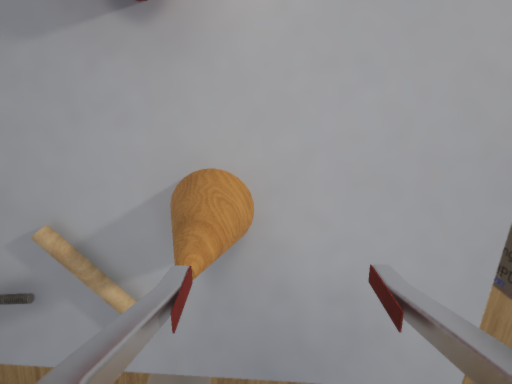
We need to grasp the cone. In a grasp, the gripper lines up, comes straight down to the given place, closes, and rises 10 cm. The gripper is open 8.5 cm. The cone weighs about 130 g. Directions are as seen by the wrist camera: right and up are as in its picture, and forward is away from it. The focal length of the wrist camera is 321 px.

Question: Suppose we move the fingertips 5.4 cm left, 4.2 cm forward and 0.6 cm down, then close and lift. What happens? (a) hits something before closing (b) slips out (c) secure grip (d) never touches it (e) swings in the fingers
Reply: c
